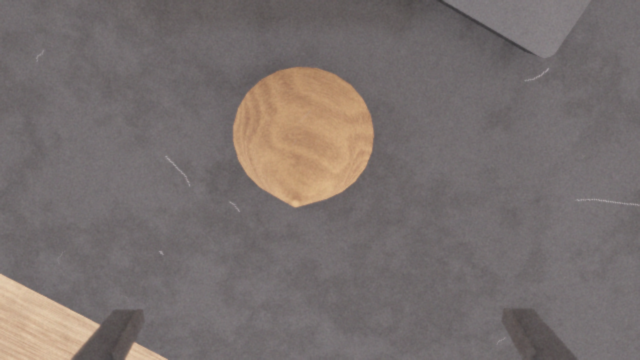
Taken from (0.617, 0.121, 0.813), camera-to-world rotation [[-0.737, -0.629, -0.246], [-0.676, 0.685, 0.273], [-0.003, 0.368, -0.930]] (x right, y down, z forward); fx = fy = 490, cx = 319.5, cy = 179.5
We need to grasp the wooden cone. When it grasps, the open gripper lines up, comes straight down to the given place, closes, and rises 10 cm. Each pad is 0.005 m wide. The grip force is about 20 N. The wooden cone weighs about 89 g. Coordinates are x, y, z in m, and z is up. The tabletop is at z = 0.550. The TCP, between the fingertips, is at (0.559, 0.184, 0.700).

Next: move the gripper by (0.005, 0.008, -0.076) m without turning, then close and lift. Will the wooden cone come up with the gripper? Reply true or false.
false

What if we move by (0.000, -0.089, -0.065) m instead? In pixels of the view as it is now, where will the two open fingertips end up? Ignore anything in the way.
(352, 46) and (635, 44)

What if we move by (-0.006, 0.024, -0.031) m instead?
(148, 313) and (430, 312)
